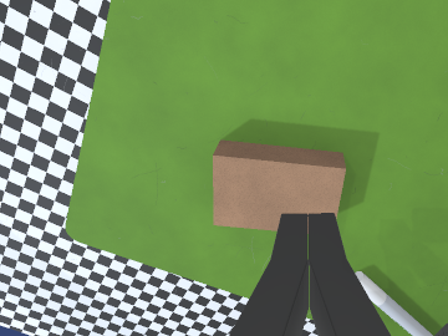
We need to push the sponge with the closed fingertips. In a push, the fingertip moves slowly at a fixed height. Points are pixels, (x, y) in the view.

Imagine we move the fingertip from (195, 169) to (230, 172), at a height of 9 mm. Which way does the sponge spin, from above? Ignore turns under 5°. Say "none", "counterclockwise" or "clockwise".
none
